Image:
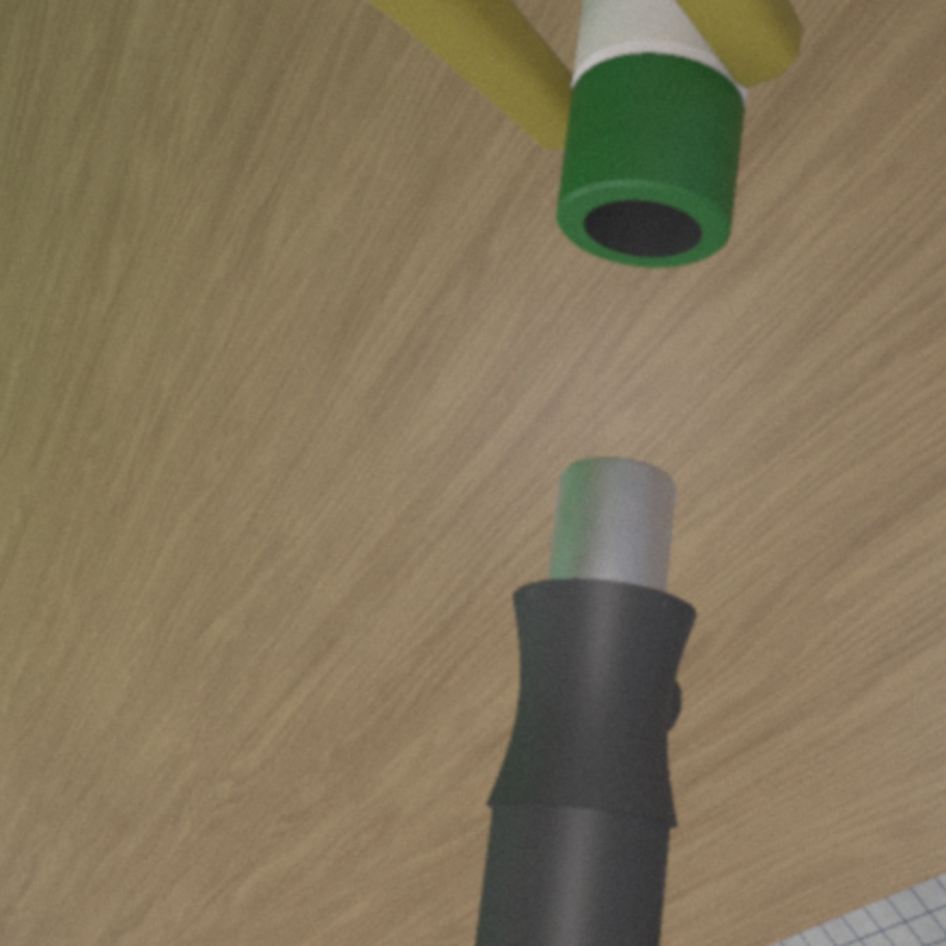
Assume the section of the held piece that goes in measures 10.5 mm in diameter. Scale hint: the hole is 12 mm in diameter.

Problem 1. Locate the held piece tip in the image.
(618, 480)

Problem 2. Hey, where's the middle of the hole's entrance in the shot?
(642, 230)

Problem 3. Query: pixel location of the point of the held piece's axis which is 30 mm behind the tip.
(581, 814)

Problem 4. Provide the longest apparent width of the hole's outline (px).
119 px

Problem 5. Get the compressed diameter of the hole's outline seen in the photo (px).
57 px

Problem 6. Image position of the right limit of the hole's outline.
(702, 236)

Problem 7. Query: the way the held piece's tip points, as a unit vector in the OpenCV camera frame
[0.11, -0.97, 0.22]

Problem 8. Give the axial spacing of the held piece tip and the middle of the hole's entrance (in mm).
28.0 mm

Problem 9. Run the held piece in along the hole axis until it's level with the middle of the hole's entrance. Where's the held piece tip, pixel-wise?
(654, 181)

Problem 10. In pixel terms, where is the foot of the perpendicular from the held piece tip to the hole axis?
(609, 503)

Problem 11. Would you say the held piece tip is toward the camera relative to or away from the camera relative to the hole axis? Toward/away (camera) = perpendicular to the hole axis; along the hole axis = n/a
toward

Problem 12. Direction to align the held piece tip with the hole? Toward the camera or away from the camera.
away

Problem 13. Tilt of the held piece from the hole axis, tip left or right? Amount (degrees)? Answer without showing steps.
left, 0.6°

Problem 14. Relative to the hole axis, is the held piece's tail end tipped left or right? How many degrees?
right, 0.6°

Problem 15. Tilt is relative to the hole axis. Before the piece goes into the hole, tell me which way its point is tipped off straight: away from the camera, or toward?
Away

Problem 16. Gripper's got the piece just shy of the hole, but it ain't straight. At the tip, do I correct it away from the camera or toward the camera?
Toward

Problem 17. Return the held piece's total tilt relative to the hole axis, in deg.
8.1°
